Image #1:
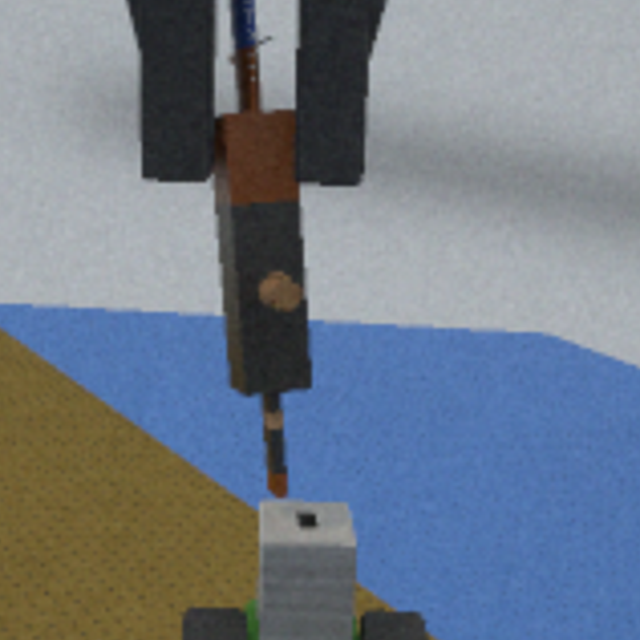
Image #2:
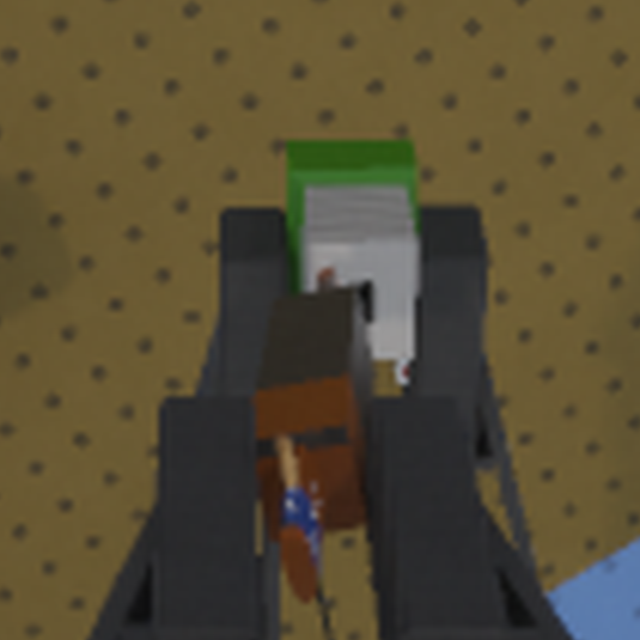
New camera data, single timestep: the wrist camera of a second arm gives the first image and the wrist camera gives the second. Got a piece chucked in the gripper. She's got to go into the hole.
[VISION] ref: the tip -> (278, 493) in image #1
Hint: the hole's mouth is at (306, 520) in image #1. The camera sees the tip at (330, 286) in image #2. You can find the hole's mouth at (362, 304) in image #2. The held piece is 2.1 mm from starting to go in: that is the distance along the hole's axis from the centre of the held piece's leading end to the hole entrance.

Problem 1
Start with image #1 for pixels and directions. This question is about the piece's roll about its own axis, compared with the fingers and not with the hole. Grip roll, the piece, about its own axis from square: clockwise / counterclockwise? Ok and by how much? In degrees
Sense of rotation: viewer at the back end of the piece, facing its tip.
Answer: Hard to tell from this view: probably between 7.0 degrees clockwise and 31.0 degrees counterclockwise. A closer look or another angle would help.
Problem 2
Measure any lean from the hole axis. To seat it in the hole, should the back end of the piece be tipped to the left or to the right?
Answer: right
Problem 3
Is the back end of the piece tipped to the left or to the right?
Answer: left
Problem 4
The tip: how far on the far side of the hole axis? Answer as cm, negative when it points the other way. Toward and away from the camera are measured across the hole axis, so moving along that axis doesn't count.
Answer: 0.30
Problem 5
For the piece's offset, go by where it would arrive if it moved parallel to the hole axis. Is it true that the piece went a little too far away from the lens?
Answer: Yes
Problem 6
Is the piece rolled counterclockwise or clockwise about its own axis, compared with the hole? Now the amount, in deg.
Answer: Can't tell exactly from this view: somewhere between 13.0 degrees clockwise and 26.0 degrees counterclockwise. I'd look again from closer, or from another side.
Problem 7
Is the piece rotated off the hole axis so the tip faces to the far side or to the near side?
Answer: Near side
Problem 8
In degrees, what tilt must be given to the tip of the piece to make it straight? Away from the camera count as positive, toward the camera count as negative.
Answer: +6.8°
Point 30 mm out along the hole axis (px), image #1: (316, 271)
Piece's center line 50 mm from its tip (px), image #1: (246, 65)
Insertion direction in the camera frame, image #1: [-0.02, 0.94, 0.35]
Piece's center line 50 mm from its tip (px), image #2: (303, 515)
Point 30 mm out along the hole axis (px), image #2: (386, 463)
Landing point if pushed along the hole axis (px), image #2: (329, 276)
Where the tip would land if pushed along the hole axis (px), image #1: (277, 510)
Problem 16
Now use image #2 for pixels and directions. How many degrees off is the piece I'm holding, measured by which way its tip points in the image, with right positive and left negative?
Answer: 4.6°
